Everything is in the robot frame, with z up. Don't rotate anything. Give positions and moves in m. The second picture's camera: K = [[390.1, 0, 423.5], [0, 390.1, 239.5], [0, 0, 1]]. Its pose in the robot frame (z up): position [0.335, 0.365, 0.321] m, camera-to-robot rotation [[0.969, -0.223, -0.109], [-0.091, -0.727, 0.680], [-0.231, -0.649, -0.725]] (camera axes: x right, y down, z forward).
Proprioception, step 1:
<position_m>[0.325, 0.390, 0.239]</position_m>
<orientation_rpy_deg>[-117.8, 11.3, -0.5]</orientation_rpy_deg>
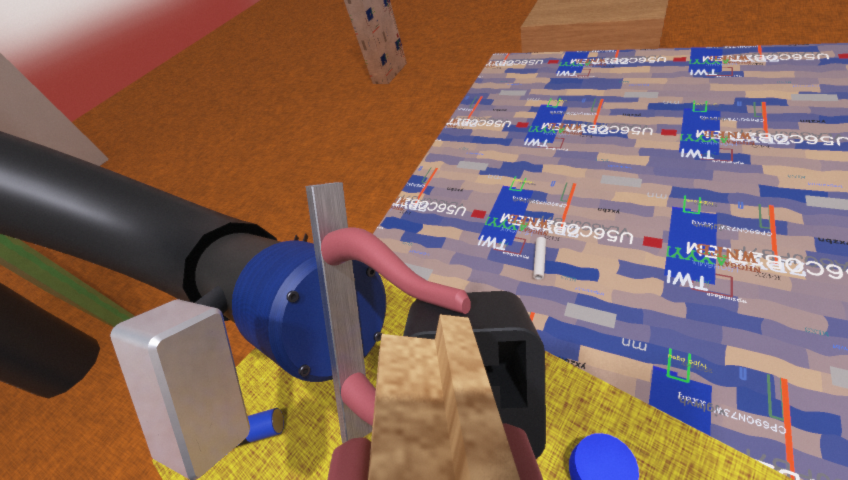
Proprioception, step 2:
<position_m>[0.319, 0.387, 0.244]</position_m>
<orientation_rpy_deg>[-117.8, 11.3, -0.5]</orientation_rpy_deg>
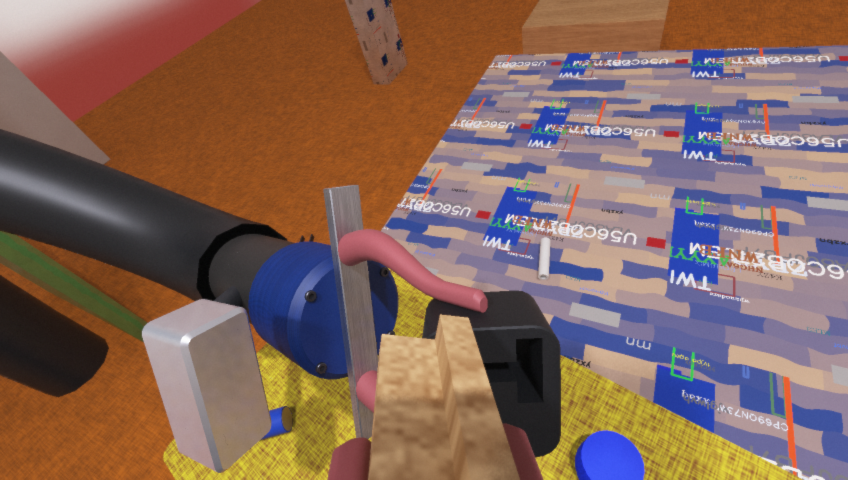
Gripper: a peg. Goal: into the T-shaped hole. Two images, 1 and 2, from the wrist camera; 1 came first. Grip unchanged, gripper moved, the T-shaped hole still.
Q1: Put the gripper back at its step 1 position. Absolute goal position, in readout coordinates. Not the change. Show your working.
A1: Now at [0.319, 0.387, 0.244]
Move by [0.006, 0.003, -0.005]
x: 0.319 + 0.006 = 0.325
y: 0.387 + 0.003 = 0.390
z: 0.244 - 0.005 = 0.239
=> [0.325, 0.390, 0.239]
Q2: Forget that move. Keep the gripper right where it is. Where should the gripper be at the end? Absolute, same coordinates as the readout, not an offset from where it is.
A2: [0.319, 0.387, 0.244]
